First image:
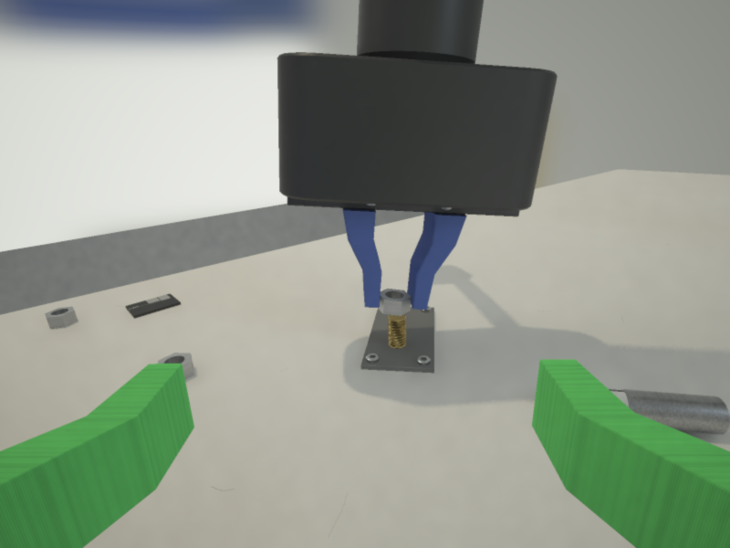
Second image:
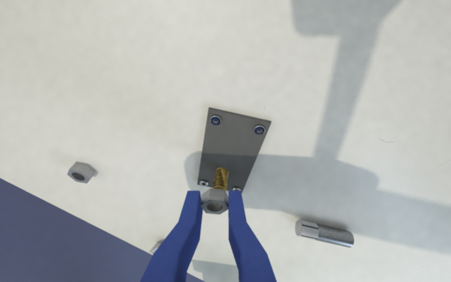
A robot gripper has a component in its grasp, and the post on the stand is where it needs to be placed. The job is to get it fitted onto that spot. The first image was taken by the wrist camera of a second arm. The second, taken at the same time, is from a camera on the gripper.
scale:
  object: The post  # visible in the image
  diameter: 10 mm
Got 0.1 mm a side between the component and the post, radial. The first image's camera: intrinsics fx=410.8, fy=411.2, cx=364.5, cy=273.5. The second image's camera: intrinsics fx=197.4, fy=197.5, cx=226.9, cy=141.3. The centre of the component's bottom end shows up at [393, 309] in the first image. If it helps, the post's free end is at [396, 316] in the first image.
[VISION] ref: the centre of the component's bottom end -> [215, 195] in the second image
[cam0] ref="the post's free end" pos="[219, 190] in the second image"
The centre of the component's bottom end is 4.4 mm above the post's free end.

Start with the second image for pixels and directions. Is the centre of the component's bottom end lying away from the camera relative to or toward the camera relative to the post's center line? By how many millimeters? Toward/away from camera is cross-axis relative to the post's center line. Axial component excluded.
0 mm
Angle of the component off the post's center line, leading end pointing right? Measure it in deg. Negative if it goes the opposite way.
-6
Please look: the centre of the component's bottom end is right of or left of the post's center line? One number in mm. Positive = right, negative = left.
-2
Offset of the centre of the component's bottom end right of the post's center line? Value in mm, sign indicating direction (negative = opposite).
-2
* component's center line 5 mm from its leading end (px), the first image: [393, 300]
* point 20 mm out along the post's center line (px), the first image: [396, 282]
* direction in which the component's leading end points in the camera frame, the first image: [-0.06, 0.93, 0.35]
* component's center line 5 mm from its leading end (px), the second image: [215, 202]
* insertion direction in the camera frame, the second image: [0.10, -0.64, 0.76]
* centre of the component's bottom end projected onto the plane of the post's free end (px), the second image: [216, 190]
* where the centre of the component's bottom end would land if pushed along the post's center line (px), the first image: [393, 316]
